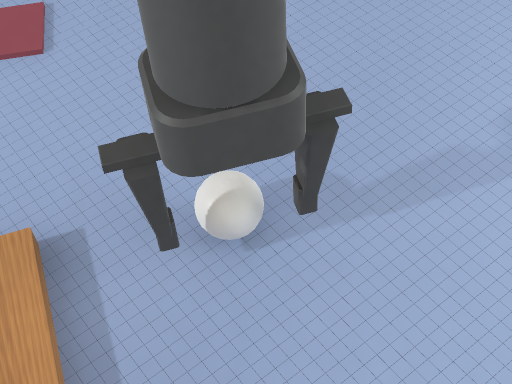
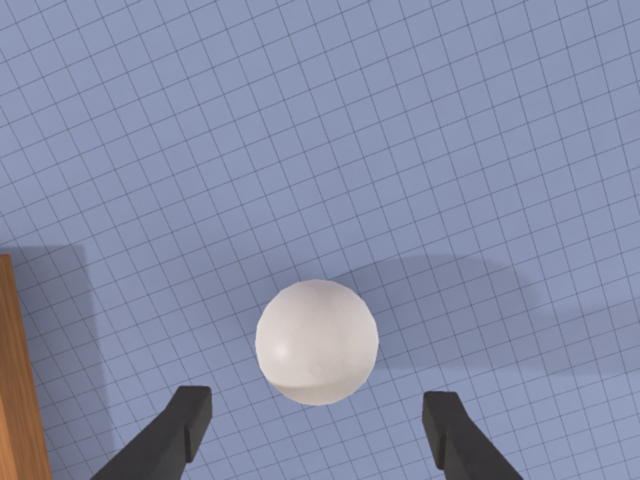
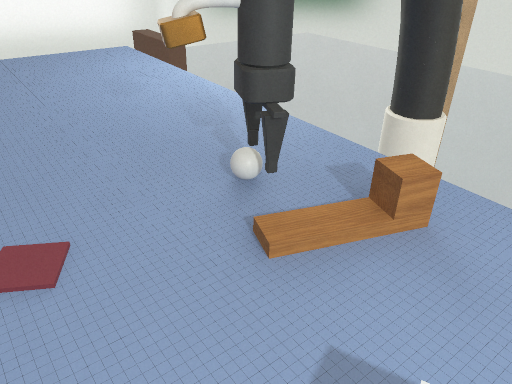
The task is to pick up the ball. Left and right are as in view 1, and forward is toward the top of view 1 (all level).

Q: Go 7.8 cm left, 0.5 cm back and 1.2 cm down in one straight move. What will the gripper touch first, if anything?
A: The ball
